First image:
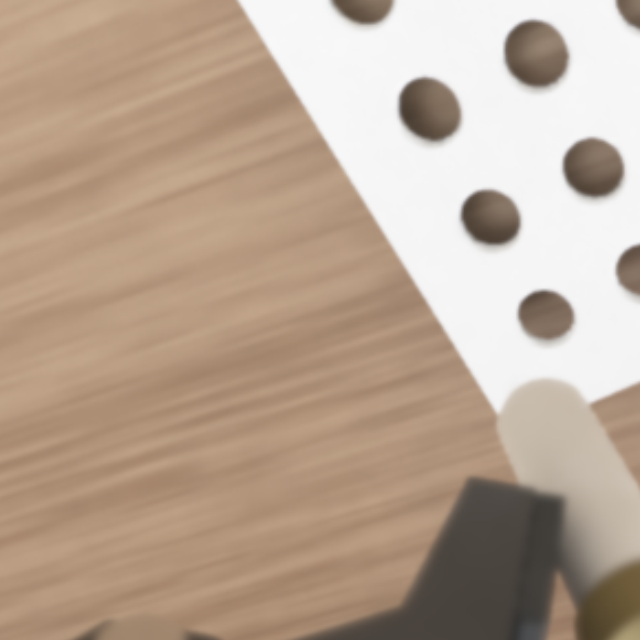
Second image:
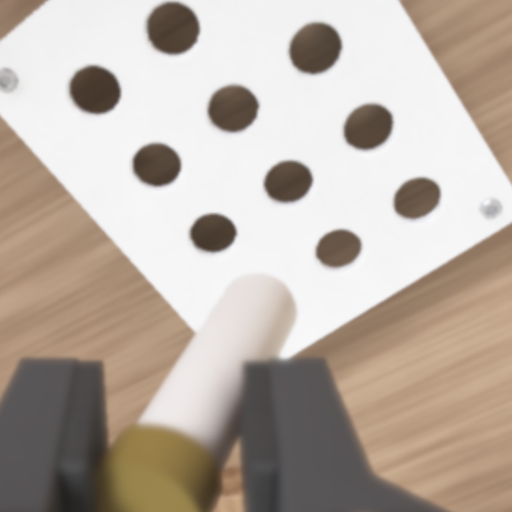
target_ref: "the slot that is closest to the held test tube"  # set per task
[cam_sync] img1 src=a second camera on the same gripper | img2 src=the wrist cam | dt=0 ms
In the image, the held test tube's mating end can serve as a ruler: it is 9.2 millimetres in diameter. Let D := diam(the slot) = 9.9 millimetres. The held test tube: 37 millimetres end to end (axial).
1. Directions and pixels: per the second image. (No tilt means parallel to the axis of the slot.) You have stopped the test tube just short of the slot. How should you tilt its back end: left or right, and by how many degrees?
Right, 20°
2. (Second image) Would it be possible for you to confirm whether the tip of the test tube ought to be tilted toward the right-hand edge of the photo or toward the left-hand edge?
It ought to be tilted toward the left-hand edge.
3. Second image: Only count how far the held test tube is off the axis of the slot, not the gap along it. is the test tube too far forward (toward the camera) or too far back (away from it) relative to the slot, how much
too far forward, 2.6 mm
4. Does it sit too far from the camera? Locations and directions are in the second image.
No.
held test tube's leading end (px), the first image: (540, 415)
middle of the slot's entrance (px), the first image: (592, 170)
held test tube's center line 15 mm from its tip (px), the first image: (583, 498)
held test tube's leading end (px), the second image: (262, 303)
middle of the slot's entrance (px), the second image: (233, 111)
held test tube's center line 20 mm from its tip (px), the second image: (206, 400)
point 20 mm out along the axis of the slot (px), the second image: (237, 150)
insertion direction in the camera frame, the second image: [0.00, -0.55, 0.83]
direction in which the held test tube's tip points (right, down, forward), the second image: [0.34, -0.54, 0.77]
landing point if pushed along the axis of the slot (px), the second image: (239, 97)
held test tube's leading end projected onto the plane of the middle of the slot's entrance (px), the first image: (584, 186)
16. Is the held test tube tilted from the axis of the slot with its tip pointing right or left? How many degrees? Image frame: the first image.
20 degrees left
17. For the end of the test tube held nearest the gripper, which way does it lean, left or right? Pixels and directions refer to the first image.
right
